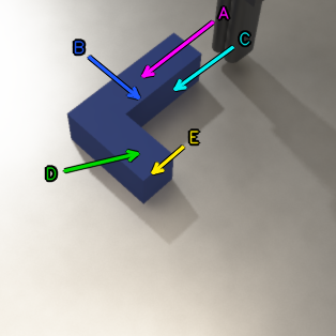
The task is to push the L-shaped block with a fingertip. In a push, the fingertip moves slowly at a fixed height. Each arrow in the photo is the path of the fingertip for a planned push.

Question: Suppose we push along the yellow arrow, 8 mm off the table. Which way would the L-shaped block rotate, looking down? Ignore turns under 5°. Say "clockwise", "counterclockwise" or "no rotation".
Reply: clockwise
